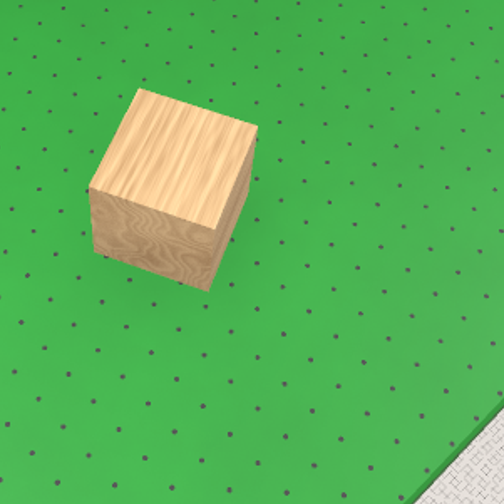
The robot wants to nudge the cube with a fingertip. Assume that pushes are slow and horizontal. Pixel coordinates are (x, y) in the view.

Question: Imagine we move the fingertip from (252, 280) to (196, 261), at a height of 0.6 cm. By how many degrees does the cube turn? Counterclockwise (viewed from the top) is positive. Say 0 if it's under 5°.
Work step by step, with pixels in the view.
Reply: In the view, it goes mostly left.
The center of mass is at (173, 190). Projected to the push's height, it's at (172, 216).
The push's line passes below the center of mass.
Pushing left, below the center of mass, turns it clockwise.
Answer: -26
